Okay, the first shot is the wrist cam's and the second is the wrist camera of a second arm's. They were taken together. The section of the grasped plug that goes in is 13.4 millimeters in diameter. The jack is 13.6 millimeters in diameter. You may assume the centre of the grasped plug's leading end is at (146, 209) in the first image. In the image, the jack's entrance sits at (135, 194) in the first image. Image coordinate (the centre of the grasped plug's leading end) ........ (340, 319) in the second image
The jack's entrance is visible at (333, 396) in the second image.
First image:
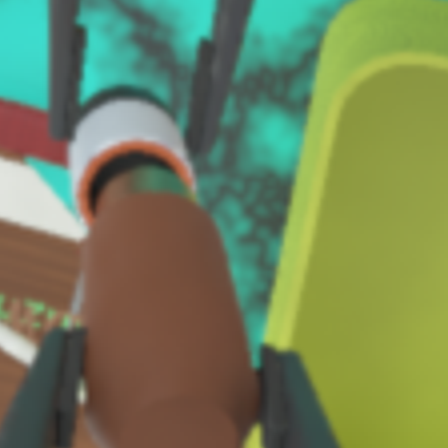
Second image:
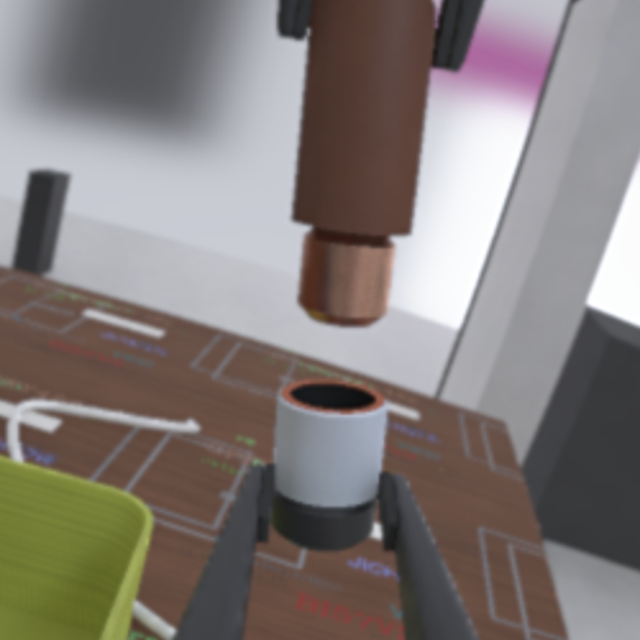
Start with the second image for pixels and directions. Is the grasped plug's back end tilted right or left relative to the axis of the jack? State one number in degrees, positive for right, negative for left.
2
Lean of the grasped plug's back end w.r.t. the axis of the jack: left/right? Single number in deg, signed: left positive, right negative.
-2
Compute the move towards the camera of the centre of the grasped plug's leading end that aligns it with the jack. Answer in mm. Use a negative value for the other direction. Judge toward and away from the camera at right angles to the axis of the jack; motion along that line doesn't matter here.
-3.6
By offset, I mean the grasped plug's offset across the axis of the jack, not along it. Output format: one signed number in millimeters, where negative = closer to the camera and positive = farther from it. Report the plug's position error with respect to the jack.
-3.6
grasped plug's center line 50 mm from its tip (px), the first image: (175, 426)
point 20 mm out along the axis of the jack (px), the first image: (148, 258)
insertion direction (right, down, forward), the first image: [-0.05, -0.50, 0.87]
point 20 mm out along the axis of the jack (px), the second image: (342, 269)
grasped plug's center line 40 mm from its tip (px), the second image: (370, 47)
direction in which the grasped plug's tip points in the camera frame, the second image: [-0.08, 0.90, 0.42]
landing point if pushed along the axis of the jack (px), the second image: (334, 403)
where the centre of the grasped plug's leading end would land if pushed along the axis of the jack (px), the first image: (138, 170)
